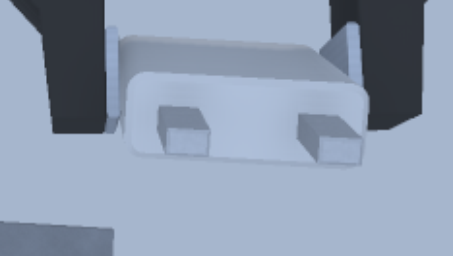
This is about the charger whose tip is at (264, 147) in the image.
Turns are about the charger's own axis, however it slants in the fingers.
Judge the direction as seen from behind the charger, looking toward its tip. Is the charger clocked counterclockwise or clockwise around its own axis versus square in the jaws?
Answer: counterclockwise

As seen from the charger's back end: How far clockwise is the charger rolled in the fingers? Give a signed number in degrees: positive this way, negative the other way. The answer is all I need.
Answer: -4

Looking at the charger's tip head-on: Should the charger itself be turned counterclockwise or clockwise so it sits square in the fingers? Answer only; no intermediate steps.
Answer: counterclockwise

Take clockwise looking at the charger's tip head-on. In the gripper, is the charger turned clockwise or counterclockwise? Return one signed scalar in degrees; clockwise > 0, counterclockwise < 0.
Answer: 4
